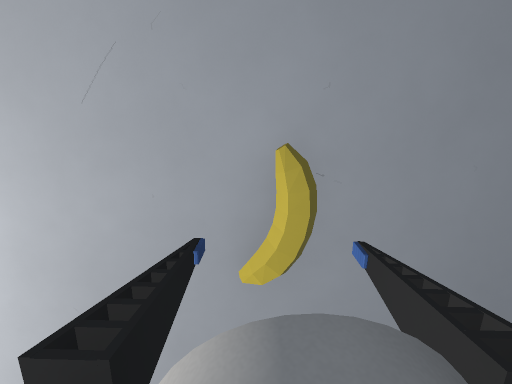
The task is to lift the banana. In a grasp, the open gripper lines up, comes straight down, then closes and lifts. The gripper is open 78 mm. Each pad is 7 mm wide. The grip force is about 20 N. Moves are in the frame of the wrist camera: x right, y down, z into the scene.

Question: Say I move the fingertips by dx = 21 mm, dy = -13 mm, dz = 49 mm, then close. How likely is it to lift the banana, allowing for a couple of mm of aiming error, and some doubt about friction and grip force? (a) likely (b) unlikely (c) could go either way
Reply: a

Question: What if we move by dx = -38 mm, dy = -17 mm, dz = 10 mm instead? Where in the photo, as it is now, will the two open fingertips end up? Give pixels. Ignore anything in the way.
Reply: (141, 210) and (278, 213)

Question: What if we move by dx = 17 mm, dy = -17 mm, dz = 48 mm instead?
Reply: (241, 207) and (351, 209)

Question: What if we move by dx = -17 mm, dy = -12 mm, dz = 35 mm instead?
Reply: (190, 215) and (307, 217)

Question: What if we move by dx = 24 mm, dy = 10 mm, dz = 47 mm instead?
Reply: (251, 245) and (362, 248)
